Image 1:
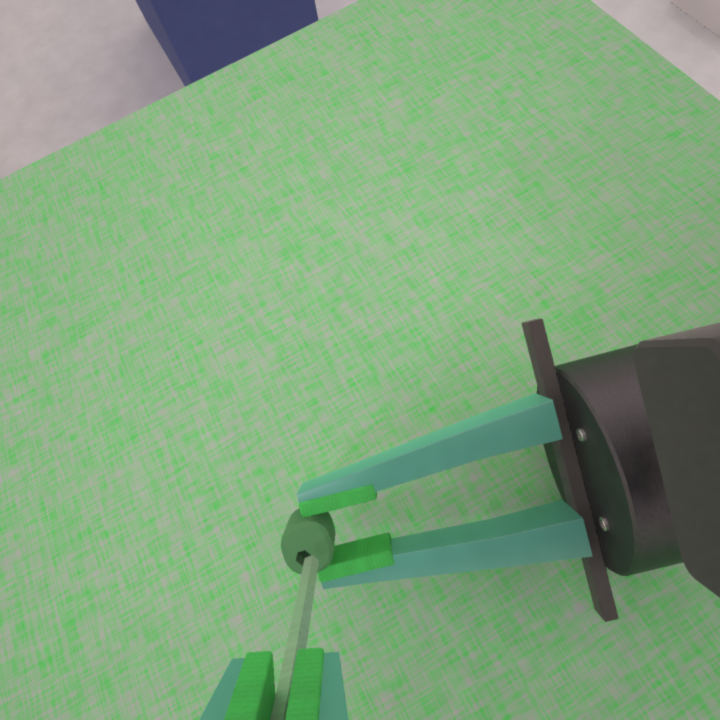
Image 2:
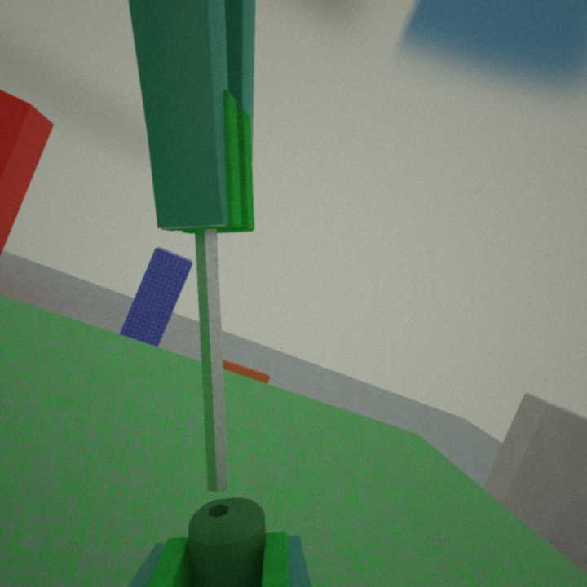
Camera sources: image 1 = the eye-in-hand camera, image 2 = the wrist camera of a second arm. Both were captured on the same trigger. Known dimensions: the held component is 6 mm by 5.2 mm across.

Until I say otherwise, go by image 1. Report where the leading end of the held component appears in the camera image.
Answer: (311, 562)

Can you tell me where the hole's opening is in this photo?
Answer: (303, 557)

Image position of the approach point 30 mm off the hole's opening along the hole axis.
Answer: (293, 599)

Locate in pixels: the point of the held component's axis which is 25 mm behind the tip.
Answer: (304, 597)

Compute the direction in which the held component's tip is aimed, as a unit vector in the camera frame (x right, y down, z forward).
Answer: [-0.02, -0.03, 1.00]

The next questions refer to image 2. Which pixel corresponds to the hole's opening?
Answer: (218, 510)

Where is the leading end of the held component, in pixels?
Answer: (218, 487)

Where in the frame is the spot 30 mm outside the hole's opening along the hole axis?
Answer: (212, 404)

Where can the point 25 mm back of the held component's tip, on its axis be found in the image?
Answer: (213, 395)

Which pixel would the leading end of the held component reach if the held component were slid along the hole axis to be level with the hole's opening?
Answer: (220, 519)

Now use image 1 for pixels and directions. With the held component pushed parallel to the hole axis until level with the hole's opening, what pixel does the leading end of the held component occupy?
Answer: (313, 552)

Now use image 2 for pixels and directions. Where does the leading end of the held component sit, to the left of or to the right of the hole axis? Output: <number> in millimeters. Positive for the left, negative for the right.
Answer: -0.4

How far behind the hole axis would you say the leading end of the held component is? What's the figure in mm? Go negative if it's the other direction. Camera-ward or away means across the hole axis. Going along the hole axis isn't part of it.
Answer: -4.3

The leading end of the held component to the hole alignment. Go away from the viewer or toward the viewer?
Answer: away

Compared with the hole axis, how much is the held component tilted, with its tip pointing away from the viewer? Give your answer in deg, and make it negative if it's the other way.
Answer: 1
